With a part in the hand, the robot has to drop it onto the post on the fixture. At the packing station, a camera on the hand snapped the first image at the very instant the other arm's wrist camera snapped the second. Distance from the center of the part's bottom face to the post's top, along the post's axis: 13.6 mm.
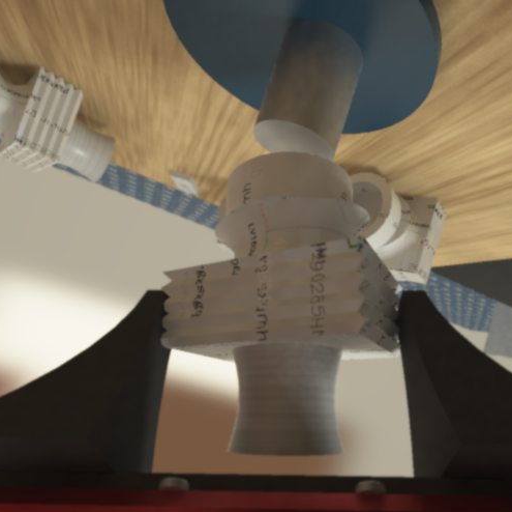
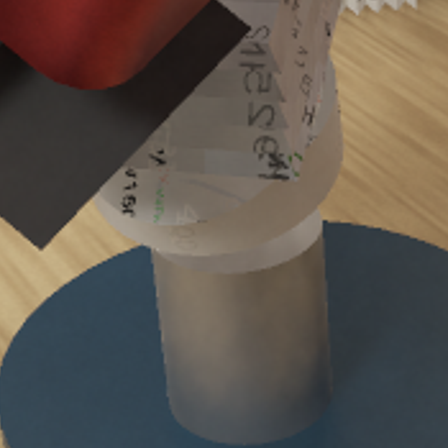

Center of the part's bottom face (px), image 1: (289, 189)
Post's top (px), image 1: (293, 145)
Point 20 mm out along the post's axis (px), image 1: (274, 206)
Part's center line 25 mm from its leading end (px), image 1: (288, 267)
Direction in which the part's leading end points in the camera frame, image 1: [0.01, -0.97, 0.25]
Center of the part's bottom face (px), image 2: (214, 154)
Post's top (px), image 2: (235, 226)
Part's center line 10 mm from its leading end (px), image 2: (204, 107)
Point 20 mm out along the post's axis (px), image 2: (225, 107)
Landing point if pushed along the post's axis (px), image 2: (221, 234)
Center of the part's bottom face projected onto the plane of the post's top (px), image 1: (302, 148)
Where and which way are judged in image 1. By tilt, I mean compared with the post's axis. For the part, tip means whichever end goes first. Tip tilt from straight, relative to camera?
13° away from the camera.
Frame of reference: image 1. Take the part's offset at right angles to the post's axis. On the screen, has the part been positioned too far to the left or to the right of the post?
It has been positioned too far to the right.
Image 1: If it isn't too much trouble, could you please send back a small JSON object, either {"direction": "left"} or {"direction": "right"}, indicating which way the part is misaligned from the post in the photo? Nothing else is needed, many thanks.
{"direction": "right"}
